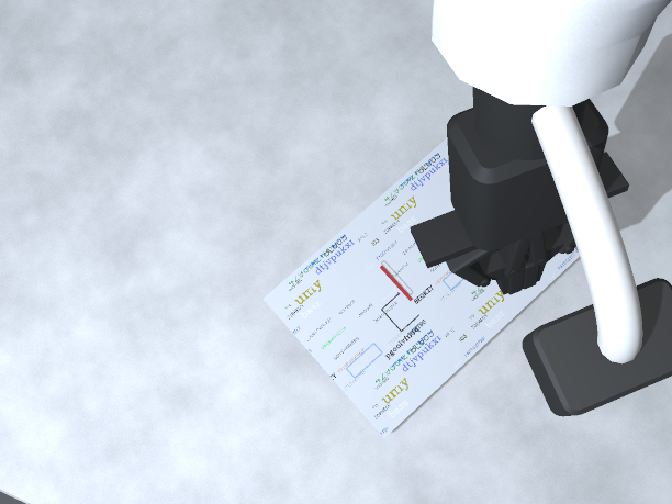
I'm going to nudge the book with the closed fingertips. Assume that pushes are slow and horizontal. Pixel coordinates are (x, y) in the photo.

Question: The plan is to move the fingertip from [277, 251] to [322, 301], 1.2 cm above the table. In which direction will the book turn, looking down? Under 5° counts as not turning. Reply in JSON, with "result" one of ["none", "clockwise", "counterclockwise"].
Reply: {"result": "counterclockwise"}
